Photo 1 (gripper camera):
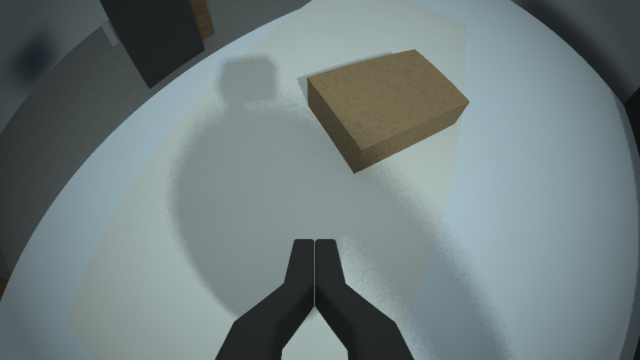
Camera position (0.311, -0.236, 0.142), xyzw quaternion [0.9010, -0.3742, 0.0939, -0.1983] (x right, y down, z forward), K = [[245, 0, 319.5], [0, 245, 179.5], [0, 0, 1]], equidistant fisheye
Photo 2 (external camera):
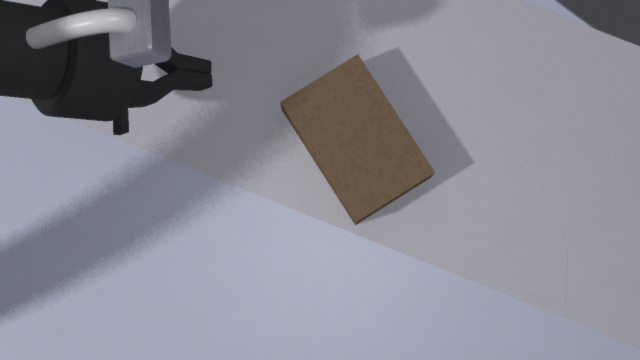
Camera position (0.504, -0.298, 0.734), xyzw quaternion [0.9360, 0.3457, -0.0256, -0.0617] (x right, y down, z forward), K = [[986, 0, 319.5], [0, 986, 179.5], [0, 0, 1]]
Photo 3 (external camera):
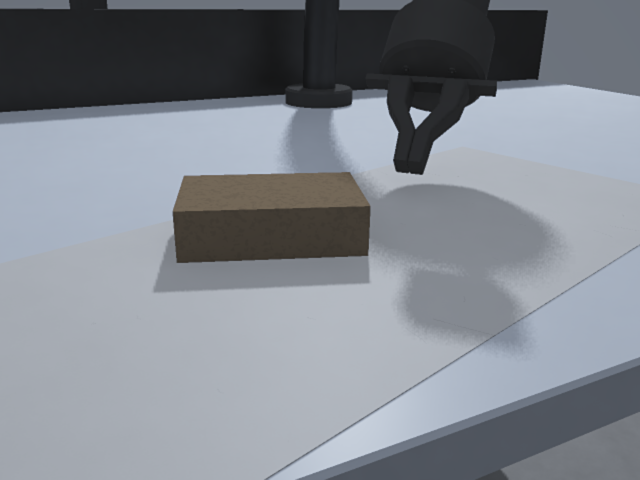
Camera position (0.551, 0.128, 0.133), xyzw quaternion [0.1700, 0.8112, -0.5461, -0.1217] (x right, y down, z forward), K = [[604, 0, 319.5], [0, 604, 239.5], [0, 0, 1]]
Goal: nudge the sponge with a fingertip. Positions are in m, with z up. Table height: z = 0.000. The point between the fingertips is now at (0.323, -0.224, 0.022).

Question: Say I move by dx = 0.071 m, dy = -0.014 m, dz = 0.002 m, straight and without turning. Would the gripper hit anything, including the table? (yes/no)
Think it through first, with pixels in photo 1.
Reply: Path of the gripper's tip: (314, 252) to (419, 177)
Height above the table: 0.022 m to 0.024 m
Nothing is in the way.
Answer: no

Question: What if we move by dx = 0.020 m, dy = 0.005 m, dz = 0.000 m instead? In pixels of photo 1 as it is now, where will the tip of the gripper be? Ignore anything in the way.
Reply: (335, 218)

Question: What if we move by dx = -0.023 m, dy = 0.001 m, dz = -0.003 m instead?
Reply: (280, 283)

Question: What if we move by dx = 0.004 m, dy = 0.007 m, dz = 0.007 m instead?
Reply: (310, 233)

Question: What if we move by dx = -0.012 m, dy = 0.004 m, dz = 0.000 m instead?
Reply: (291, 263)

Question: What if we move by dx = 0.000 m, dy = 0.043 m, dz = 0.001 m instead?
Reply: (258, 194)
